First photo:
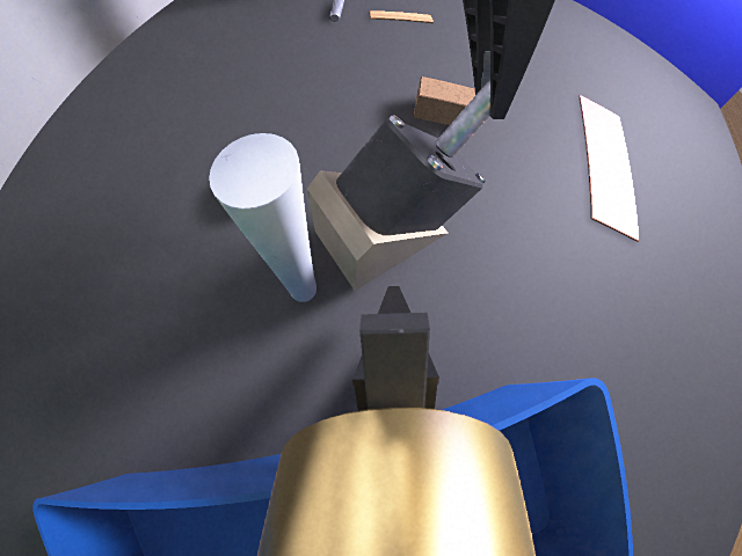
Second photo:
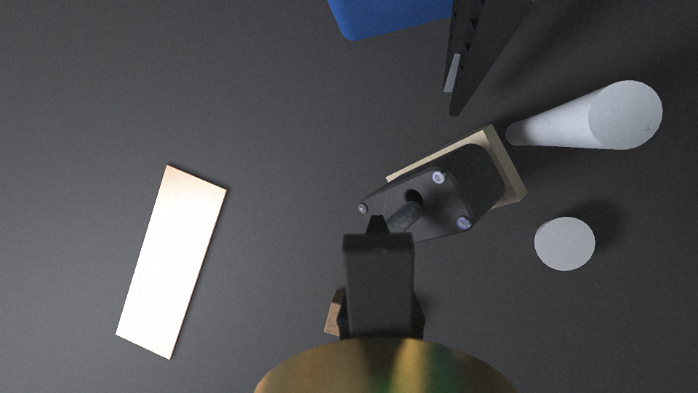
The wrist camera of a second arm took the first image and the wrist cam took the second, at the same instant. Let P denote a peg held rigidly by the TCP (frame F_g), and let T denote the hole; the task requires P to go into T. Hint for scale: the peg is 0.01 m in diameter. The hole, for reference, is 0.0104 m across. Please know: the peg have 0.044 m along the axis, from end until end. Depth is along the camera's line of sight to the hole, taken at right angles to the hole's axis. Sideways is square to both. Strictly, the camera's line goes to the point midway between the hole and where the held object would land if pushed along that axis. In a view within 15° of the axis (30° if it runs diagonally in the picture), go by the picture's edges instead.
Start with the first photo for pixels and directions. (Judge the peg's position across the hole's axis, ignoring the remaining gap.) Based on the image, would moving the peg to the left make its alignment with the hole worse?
Yes
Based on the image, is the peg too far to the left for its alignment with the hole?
Yes
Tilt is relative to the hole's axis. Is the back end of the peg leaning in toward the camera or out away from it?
toward
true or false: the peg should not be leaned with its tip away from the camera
true
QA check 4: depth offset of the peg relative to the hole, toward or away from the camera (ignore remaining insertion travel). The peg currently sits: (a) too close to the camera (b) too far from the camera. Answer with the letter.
b
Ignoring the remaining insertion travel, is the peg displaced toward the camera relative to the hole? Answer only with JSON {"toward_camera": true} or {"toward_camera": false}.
{"toward_camera": false}
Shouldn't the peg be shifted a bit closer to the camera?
Yes
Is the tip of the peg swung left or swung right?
It's swung right.
